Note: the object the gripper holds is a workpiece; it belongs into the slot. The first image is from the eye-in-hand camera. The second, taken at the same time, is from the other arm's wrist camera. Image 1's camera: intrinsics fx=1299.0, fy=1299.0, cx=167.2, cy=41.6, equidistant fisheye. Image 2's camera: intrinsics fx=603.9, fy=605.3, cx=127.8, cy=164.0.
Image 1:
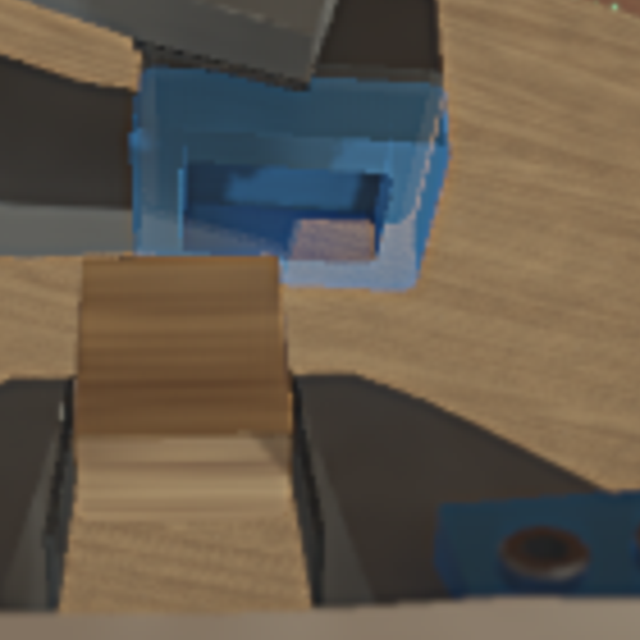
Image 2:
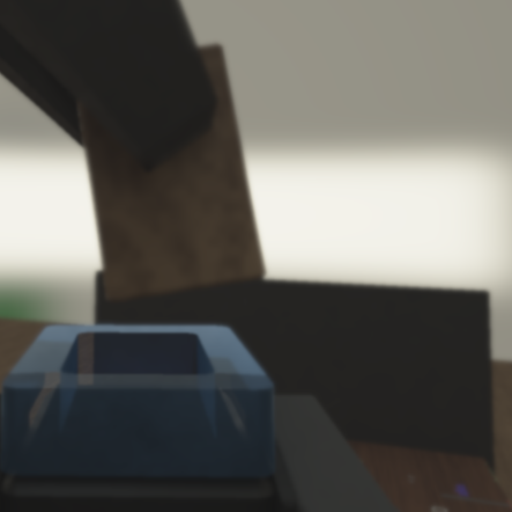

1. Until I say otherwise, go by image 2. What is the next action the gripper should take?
Swing the workpiece's rear end 9 degrees to the right and 5 degrees toward the viewer, pivoting on its leading end. Move the workpiece 4.7 mm to the left and 9.8 mm away from the viewer. Then push it straight in.

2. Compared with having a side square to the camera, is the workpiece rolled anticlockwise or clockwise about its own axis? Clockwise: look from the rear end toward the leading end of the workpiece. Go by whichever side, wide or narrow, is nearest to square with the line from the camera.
Anticlockwise
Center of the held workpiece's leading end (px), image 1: (181, 302)
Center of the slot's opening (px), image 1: (283, 215)
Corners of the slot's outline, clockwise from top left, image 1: (181, 161), (395, 174), (375, 264), (180, 252)
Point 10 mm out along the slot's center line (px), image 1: (280, 296)
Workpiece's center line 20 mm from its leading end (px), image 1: (183, 461)
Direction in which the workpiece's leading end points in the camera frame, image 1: [0.00, -0.61, 0.80]
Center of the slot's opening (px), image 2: (137, 350)
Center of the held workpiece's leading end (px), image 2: (179, 286)
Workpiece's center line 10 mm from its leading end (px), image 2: (163, 192)
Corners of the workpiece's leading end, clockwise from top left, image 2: (112, 293), (231, 274), (269, 277), (106, 304)
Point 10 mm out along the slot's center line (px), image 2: (137, 265)
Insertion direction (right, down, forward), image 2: [0.00, 1.00, -0.08]
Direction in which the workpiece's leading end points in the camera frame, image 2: [0.16, 0.97, -0.16]
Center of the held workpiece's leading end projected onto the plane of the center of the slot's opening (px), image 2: (179, 372)
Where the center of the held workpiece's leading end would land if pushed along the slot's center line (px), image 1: (187, 233)

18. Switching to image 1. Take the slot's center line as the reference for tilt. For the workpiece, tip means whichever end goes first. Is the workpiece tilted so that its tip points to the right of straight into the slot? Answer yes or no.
no

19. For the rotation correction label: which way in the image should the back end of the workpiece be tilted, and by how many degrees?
Left, 5°
